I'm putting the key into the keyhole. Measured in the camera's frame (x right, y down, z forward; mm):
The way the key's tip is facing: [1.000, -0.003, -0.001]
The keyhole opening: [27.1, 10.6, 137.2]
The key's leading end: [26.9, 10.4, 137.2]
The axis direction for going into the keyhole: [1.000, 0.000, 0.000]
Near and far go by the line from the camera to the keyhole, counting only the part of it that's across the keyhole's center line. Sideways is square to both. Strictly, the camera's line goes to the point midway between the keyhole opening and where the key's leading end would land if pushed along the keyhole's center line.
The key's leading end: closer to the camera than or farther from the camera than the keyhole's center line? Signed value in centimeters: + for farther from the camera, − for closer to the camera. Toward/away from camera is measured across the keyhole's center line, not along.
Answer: 0.00
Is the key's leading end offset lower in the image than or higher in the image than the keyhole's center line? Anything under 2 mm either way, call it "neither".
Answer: neither
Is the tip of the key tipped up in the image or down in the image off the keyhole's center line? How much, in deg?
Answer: 0°
